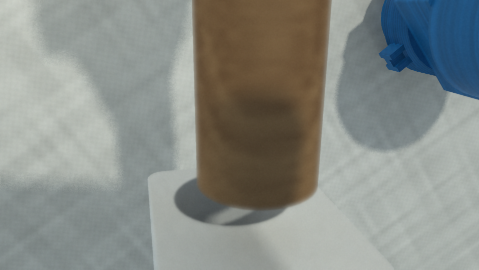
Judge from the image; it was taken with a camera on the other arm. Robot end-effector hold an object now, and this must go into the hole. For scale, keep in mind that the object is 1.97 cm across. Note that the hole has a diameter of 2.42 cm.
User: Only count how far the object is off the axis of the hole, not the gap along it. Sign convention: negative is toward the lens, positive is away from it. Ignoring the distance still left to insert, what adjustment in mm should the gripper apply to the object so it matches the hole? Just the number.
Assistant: 16
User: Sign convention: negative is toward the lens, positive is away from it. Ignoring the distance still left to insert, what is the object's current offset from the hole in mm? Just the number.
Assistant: -16
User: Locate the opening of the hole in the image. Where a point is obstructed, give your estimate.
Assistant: x=232, y=195
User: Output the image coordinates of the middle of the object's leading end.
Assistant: x=257, y=180
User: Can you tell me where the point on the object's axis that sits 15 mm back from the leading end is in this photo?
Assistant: x=259, y=91
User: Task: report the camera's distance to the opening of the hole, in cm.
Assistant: 9.1 cm
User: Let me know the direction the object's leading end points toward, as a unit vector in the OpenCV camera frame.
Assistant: [-0.01, 0.94, 0.33]
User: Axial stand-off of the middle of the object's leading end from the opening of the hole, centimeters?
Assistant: 1.1 cm
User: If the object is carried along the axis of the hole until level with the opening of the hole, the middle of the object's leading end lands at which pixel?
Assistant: x=255, y=238
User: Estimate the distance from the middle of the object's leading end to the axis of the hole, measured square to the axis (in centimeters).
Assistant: 1.7 cm
